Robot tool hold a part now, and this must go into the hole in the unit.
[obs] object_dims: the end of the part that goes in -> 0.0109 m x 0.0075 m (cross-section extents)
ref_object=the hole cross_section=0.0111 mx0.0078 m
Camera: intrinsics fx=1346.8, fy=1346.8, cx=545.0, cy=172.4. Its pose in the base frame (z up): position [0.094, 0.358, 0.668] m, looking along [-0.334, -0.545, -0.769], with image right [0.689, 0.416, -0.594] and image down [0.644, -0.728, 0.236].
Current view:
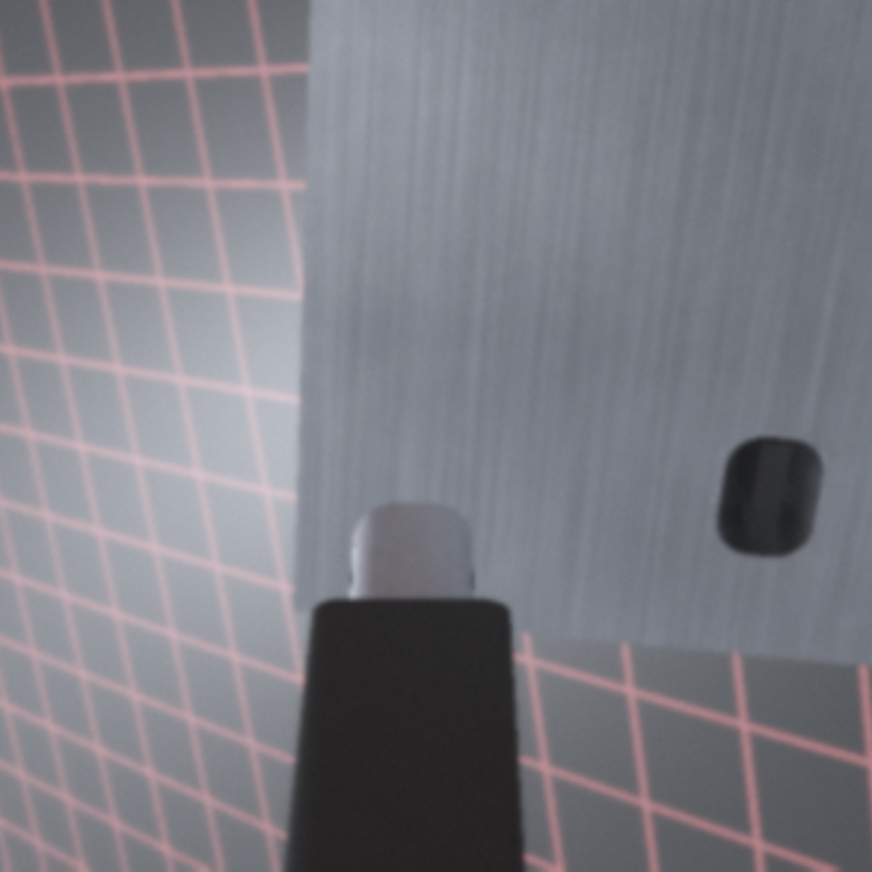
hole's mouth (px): (769, 497)
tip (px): (412, 561)
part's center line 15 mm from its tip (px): (406, 760)
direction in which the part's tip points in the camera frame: [-0.07, -0.49, 0.87]
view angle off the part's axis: 45 degrees
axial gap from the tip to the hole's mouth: 16.7 mm
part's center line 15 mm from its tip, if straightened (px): (378, 731)

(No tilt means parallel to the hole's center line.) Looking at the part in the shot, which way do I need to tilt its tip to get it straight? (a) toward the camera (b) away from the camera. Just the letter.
b

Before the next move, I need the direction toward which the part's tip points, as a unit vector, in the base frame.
[-0.65, -0.14, -0.75]

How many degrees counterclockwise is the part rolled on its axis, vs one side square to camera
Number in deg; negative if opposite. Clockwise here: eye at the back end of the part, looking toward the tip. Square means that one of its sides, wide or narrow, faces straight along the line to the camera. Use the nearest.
-1

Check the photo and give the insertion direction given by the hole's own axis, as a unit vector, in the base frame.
[-0.52, -0.24, -0.82]

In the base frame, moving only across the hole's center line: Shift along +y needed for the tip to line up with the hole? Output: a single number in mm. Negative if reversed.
5.8

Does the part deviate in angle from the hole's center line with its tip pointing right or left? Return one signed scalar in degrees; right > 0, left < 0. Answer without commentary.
-5

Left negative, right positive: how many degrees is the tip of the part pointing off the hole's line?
-5°

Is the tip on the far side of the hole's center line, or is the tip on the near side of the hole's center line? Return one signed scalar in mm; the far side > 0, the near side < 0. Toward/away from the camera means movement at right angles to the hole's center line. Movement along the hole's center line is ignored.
-6.7

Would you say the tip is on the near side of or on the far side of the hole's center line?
near side
